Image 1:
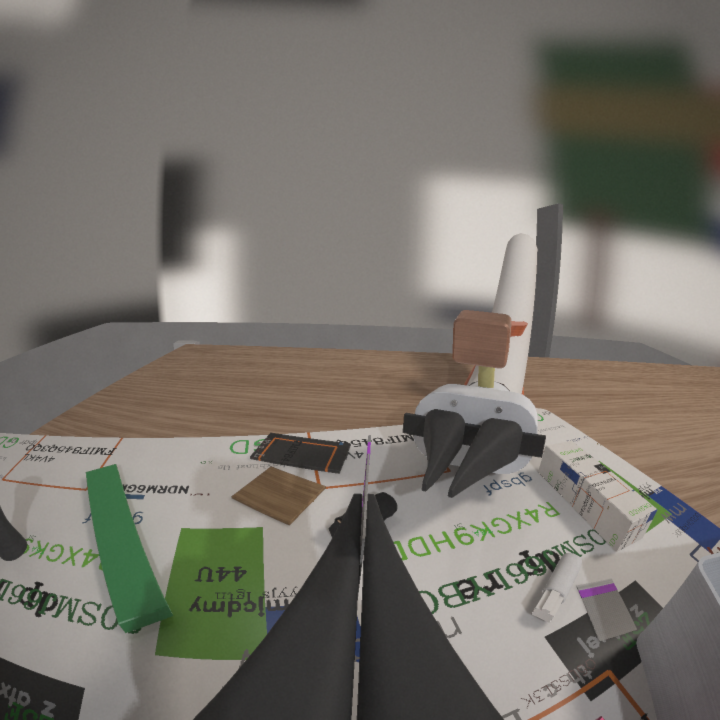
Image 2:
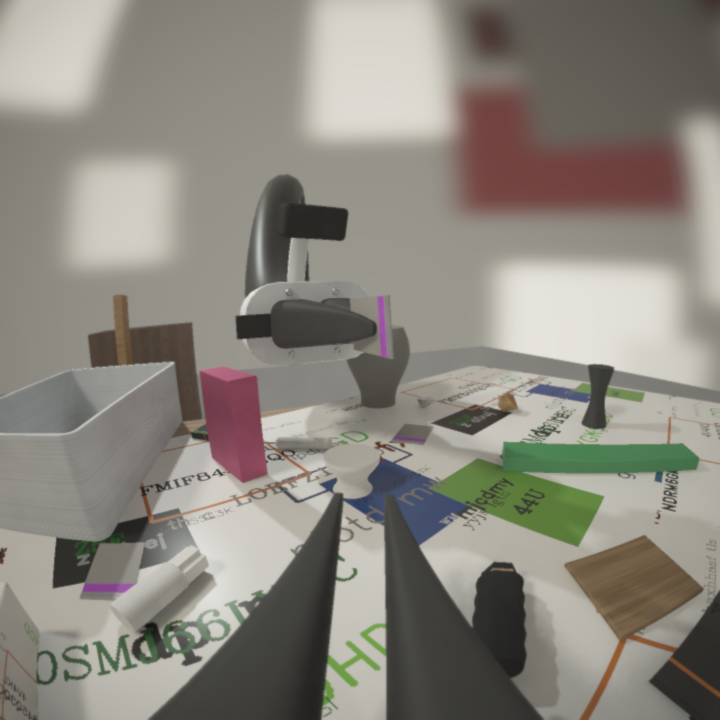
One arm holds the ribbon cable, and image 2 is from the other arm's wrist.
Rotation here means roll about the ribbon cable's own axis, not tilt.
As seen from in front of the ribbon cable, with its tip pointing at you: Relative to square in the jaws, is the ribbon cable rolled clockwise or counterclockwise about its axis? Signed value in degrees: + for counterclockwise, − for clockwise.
2
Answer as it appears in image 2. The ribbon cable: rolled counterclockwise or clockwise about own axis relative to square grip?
Counterclockwise
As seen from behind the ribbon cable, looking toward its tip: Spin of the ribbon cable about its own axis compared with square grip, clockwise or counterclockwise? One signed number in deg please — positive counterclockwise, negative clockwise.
-2
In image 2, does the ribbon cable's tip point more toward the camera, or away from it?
Toward
